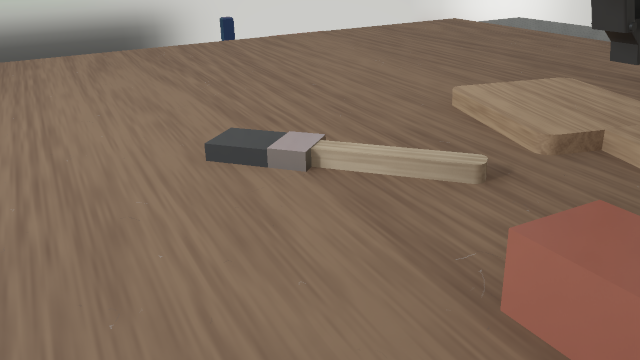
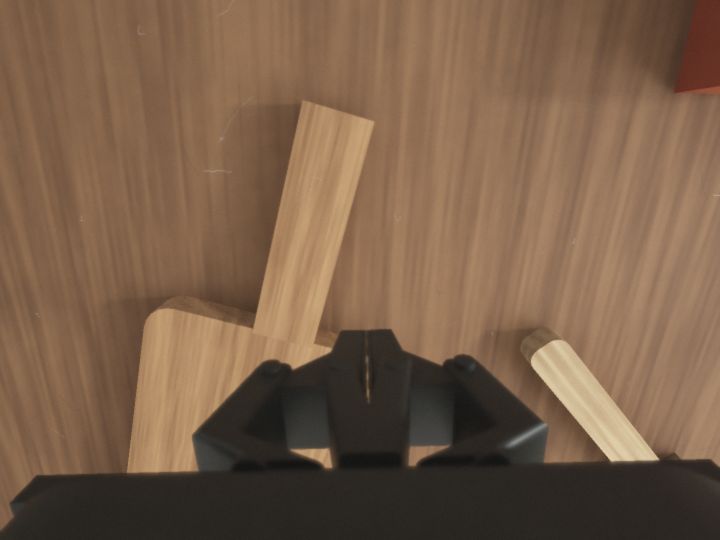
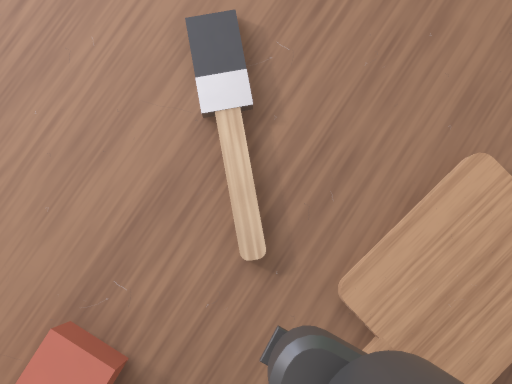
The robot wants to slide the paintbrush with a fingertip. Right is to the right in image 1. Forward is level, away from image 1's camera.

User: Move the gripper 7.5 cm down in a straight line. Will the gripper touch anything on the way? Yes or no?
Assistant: Yes
